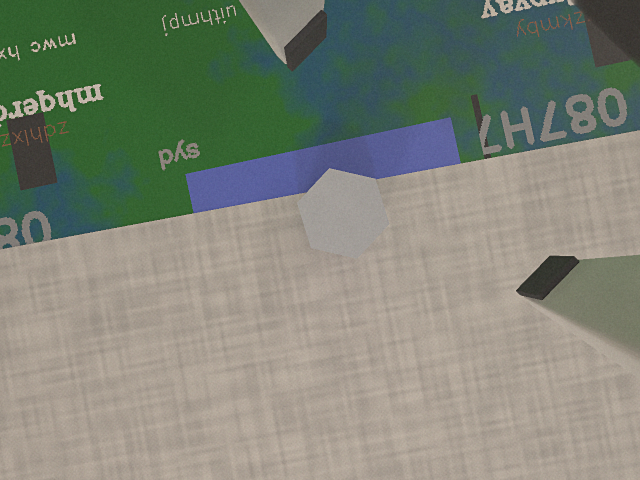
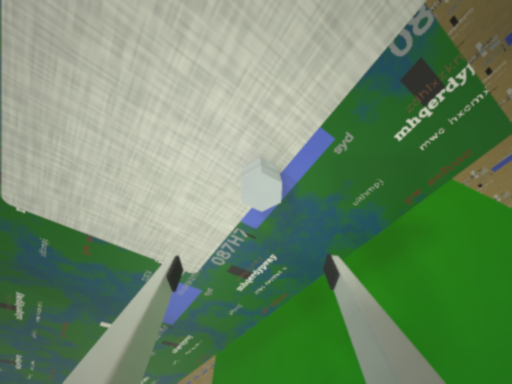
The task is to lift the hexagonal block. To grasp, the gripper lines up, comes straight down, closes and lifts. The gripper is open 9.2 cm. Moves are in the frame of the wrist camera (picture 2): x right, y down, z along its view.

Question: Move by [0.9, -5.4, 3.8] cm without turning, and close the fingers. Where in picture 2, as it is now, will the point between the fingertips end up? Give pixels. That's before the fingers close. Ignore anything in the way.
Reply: [264, 181]

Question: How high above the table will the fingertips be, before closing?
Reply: 1.9 cm

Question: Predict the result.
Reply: It's held firmly, and lifts cleanly.

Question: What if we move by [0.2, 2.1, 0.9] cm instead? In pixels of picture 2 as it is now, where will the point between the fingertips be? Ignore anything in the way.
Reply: [256, 288]

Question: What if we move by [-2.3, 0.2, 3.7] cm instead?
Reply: [226, 247]

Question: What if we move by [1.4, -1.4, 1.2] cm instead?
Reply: [273, 235]

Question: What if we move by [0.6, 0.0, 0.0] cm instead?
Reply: [263, 262]
